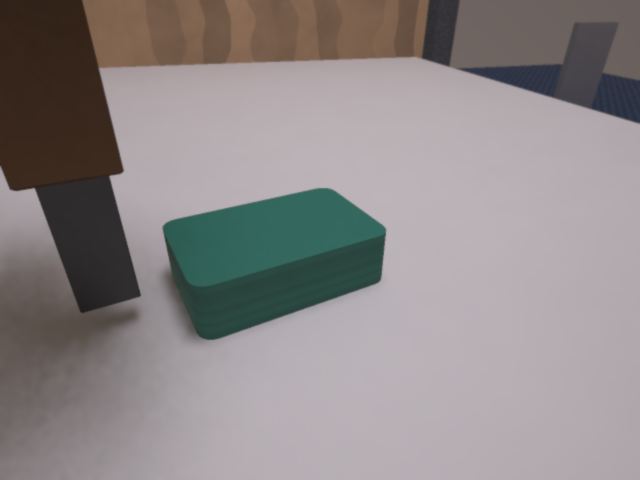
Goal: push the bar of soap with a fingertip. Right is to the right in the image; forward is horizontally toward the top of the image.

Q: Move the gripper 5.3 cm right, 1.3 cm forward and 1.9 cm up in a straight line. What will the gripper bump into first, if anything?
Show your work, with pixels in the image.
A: Path of the gripper's tip: [111, 300] to [264, 234]
Height above the table: 1.0 cm to 2.9 cm
After 1.6 cm, a finger hits the bar of soap at [179, 260].
Answer: The bar of soap
